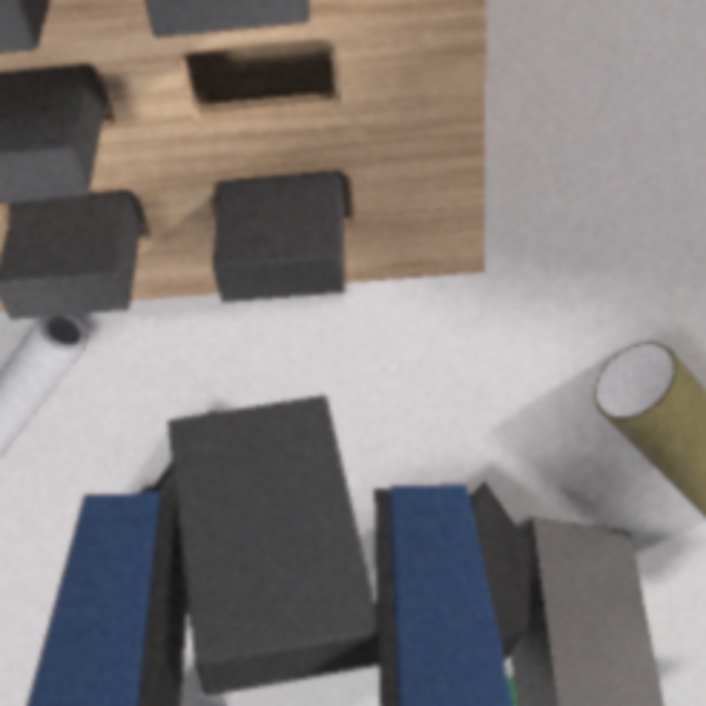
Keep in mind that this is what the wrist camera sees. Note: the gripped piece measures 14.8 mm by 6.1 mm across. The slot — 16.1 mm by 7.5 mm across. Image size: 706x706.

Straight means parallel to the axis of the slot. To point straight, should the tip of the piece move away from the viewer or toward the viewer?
toward

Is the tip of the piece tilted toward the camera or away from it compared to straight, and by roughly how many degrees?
Away from the camera, 2°

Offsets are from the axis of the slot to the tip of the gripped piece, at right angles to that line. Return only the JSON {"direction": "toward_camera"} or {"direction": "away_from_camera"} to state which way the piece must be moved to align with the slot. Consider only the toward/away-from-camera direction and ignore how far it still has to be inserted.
{"direction": "toward_camera"}

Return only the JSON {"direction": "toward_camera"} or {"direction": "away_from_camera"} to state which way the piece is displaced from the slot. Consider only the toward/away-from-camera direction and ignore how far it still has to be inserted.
{"direction": "away_from_camera"}

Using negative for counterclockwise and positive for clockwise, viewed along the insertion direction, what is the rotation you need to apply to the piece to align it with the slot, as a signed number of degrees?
-4°

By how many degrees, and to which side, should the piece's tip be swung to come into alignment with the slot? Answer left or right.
10 degrees, right

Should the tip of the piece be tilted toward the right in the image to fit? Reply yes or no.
yes

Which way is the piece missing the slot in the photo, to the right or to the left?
It's missing it to the right.
